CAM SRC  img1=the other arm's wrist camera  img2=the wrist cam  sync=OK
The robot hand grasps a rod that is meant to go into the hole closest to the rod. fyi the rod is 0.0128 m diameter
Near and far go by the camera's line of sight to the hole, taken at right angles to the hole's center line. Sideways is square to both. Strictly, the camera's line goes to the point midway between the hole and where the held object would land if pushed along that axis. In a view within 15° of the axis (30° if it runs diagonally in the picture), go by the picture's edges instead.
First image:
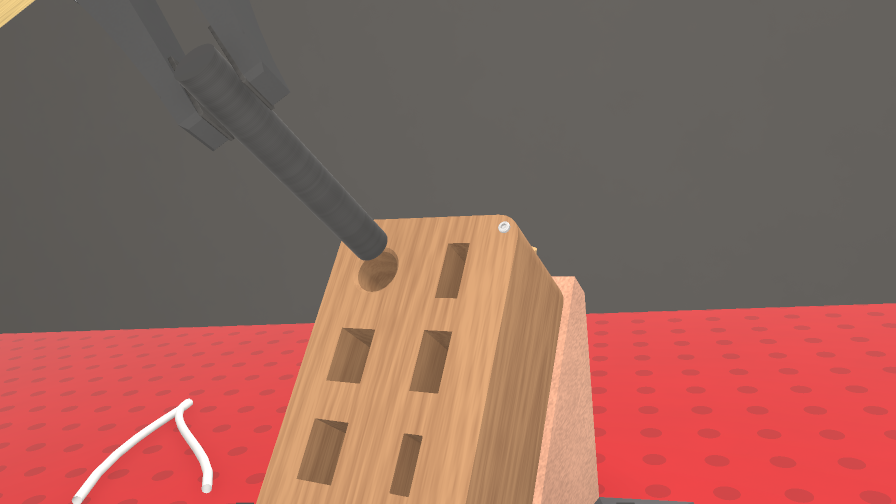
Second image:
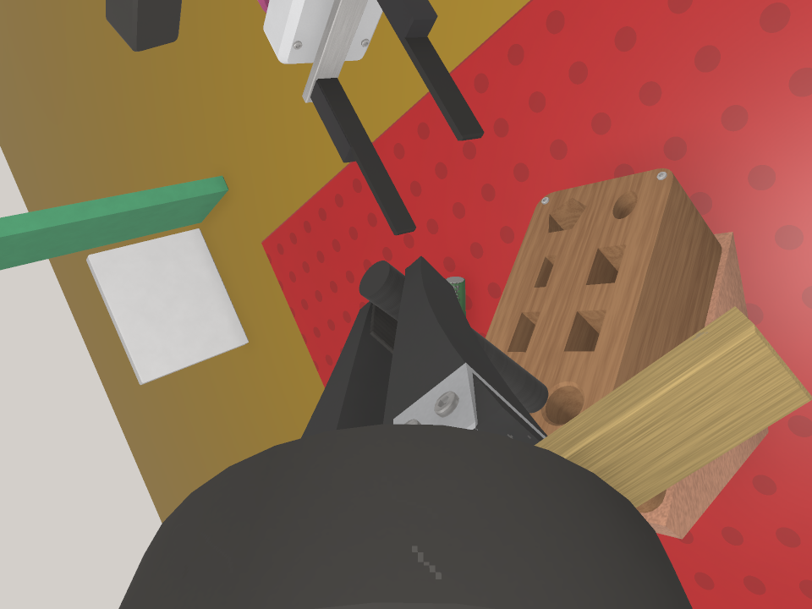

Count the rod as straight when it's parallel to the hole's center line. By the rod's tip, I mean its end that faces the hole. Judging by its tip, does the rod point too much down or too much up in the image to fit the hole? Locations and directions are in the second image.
up

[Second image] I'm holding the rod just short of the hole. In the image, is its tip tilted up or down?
Up

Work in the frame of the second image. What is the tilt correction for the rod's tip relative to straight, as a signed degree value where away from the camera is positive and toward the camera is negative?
-2.3°

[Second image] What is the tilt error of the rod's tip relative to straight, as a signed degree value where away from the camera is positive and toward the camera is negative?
+2.3°

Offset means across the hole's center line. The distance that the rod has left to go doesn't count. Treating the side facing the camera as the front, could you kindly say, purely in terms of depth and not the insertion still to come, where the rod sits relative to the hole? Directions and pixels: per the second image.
Behind it

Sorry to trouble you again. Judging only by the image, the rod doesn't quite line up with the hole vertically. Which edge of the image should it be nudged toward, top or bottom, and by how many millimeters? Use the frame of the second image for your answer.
Top, 5 mm

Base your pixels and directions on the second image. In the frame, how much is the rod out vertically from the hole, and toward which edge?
5 mm, toward the bottom edge
